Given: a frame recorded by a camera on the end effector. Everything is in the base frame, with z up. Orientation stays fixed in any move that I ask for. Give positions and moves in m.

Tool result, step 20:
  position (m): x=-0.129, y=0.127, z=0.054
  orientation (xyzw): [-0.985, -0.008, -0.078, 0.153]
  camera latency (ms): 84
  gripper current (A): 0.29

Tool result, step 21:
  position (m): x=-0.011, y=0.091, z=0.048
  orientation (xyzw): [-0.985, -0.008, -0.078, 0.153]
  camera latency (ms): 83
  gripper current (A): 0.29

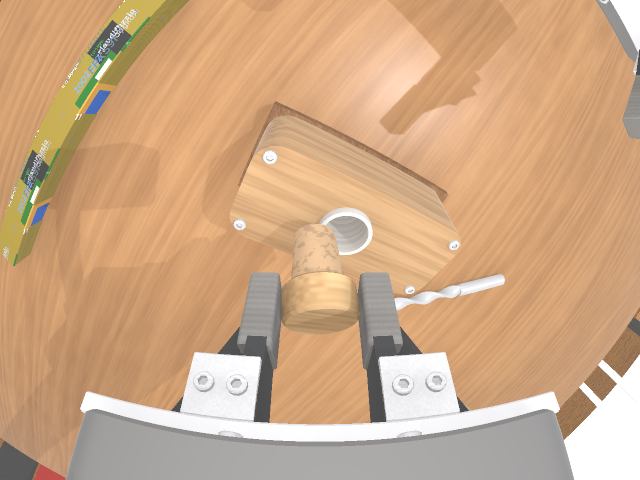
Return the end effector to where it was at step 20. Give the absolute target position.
x=-0.129, y=0.127, z=0.054
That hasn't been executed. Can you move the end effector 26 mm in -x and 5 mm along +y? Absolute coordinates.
x=-0.037, y=0.096, z=0.048
